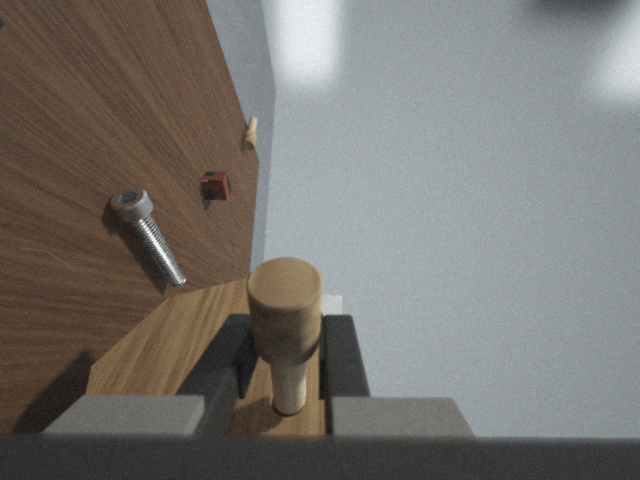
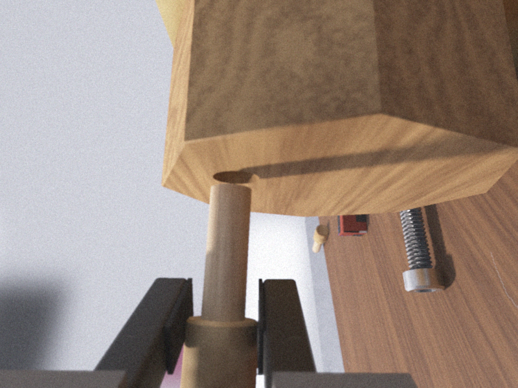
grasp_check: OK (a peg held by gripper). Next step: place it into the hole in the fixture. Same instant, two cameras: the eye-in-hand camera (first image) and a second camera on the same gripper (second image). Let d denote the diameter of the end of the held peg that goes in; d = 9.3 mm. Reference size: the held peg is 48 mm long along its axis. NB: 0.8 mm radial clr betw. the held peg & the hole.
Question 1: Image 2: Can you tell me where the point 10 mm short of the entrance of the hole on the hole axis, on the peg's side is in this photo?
(234,219)
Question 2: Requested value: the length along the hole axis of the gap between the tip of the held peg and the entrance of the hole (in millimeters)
3.1
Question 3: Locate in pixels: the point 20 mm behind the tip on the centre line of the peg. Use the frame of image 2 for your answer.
(225,278)
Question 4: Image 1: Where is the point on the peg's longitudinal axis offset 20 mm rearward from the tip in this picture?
(288,358)
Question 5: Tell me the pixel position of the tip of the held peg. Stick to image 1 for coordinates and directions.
(289,397)
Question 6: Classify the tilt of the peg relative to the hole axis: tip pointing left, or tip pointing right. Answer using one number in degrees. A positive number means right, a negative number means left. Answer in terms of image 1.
-1.3
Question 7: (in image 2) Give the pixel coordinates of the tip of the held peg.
(231,189)
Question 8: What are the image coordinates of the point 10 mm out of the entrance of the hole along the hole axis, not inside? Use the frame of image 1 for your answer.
(286,380)
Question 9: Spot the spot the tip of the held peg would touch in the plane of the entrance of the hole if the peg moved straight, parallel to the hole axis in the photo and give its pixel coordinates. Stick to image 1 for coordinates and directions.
(290,402)
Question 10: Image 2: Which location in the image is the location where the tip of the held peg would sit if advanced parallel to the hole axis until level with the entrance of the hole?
(231,176)
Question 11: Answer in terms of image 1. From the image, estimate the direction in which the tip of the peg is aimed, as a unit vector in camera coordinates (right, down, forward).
[-0.04, 0.80, 0.60]
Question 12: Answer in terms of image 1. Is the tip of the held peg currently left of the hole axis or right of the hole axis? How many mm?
0.6 mm right
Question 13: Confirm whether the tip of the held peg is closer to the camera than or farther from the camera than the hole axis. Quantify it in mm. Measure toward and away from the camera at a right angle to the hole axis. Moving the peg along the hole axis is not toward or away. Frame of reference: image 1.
1.4 mm closer
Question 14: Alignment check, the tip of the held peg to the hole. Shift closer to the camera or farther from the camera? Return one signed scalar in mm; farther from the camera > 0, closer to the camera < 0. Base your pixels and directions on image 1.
1.4
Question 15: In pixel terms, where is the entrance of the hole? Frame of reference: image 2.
(235,177)
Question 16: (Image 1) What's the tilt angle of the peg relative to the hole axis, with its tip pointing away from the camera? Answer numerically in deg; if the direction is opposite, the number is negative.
0.4
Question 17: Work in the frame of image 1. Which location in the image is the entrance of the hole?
(287,397)
